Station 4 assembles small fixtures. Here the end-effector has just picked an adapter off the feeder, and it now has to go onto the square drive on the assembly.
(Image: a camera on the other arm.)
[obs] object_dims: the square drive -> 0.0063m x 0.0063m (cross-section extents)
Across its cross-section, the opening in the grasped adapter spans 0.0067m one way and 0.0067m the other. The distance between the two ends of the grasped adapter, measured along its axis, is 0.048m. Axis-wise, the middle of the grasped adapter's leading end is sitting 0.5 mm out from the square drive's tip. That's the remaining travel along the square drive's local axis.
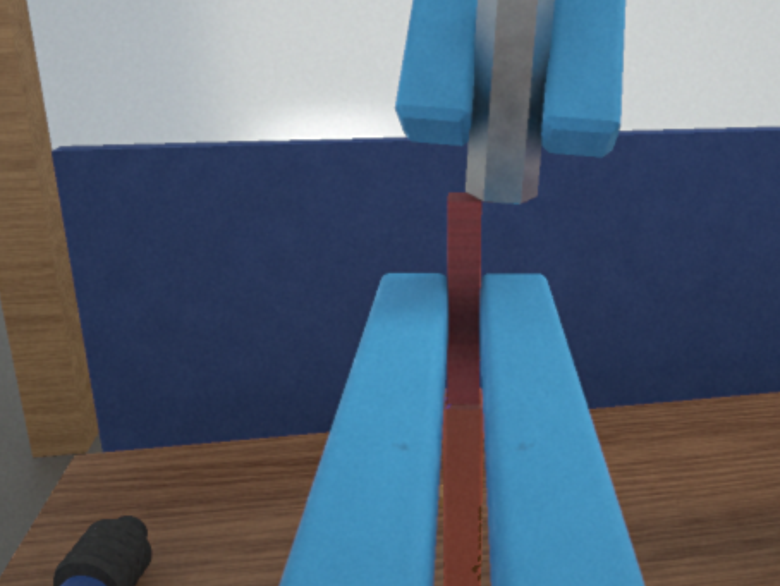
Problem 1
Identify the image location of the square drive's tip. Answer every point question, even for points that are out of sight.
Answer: [464, 197]
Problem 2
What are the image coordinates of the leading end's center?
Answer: [501, 195]
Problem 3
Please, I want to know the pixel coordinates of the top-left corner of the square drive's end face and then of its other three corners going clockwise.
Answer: [448, 192], [480, 192], [481, 201], [447, 201]
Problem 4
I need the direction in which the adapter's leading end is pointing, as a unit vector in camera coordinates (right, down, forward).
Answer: [-0.06, 0.97, 0.23]
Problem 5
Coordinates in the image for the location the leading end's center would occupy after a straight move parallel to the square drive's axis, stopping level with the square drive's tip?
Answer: [501, 197]
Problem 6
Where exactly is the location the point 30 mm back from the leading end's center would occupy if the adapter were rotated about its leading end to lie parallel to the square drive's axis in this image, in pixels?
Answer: [504, 32]
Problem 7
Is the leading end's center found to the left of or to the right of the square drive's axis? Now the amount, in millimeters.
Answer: Right, 6.9 mm
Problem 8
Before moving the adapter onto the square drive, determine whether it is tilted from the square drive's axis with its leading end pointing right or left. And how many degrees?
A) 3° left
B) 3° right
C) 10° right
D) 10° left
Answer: A
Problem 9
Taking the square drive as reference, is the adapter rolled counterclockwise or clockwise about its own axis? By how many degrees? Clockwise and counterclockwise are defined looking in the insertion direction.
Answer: Clockwise, 32°
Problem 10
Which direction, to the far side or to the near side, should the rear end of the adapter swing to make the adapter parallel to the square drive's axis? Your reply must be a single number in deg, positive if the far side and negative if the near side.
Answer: 0
